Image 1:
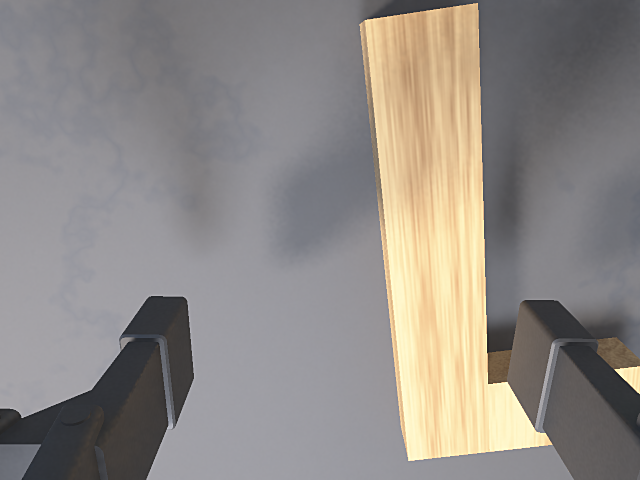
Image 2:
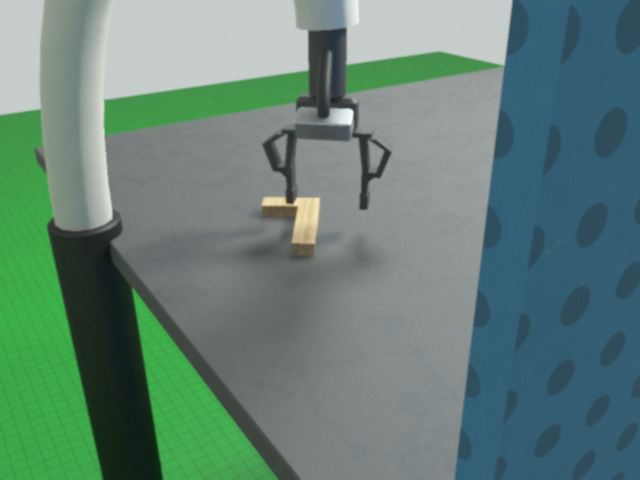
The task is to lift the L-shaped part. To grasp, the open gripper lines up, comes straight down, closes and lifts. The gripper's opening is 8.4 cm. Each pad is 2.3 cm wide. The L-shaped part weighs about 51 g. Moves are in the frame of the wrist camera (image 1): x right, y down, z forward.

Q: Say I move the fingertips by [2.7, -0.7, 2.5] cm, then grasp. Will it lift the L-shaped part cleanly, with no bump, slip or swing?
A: Yes.

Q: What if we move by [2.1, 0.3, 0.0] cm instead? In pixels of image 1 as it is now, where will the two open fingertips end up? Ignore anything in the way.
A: [271, 350] and [592, 353]

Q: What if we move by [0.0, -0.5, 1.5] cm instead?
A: [204, 310] and [492, 313]

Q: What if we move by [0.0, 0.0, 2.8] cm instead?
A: [214, 321] and [478, 324]

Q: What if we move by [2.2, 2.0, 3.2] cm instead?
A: [285, 382] and [543, 384]

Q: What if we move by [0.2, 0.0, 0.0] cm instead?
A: [200, 339] and [521, 342]
